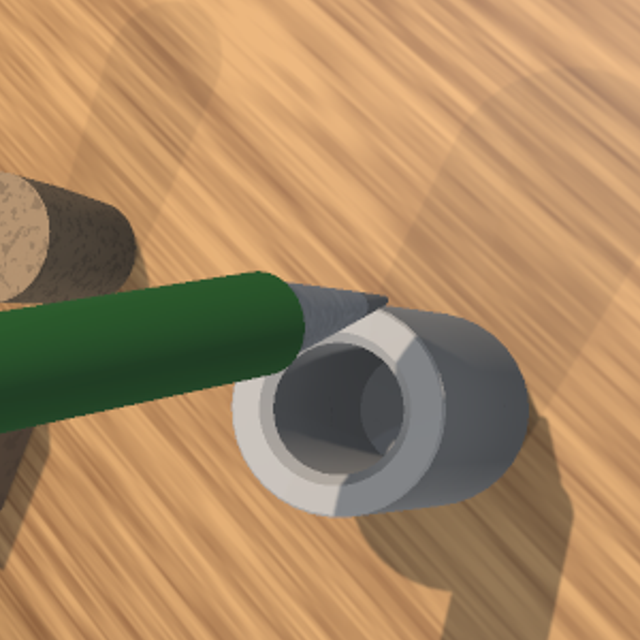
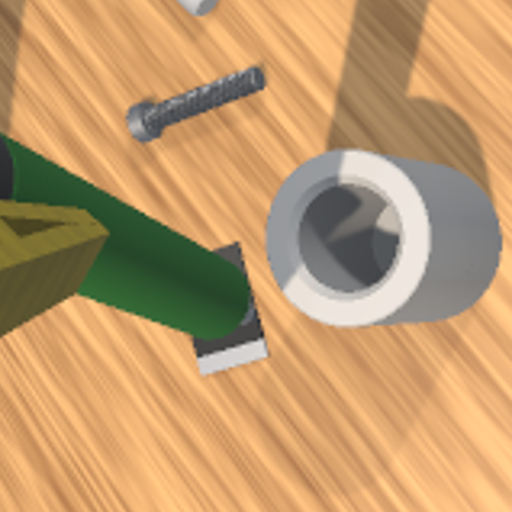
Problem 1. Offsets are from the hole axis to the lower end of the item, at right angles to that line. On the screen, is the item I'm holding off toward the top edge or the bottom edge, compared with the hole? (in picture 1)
top
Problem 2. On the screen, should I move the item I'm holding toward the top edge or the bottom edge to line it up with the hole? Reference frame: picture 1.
bottom
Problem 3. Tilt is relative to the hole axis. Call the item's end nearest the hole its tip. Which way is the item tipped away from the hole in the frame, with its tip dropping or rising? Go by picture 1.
rising
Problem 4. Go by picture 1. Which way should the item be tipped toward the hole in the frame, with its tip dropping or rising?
dropping
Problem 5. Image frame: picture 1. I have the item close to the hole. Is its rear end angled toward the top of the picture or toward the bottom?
Bottom
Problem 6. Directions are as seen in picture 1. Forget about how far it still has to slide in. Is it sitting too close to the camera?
Yes
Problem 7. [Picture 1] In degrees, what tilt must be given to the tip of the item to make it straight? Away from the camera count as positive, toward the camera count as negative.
+12°
